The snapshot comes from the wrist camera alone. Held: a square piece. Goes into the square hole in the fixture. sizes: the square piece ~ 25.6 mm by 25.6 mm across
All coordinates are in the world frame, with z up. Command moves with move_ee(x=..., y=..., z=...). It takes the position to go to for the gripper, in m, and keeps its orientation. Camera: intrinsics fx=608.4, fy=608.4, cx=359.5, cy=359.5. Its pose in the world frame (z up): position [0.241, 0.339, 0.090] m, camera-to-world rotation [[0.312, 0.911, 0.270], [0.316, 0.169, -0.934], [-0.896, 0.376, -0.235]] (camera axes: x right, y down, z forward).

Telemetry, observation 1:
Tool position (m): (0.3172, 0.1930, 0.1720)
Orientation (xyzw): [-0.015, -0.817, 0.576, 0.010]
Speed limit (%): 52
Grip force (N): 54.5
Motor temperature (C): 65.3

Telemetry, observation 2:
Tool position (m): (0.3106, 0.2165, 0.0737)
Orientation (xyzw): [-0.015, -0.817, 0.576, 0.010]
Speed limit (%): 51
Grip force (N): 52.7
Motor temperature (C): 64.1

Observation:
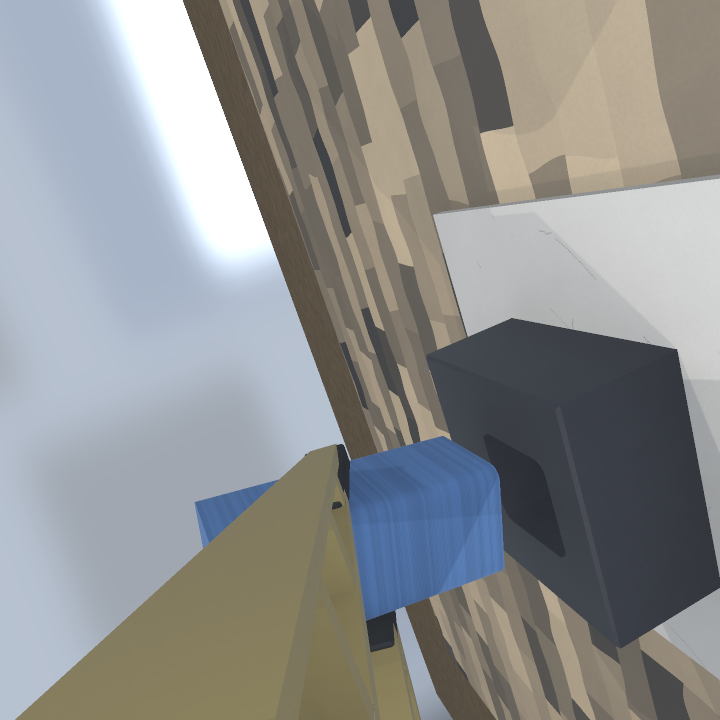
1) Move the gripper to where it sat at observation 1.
move_ee(x=0.3172, y=0.1930, z=0.1720)
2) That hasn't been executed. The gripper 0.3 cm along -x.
move_ee(x=0.3076, y=0.2165, z=0.0737)
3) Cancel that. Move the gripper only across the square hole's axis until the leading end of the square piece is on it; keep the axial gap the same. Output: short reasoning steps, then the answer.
Now at (0.3106, 0.2165, 0.0737)
Move by (0.0046, 0.0001, 0.0000)
x: 0.3106 + 0.0046 = 0.3152
y: 0.2165 + 0.0001 = 0.2166
z: 0.0737 + 0.0000 = 0.0737
Answer: move_ee(x=0.3152, y=0.2166, z=0.0737)
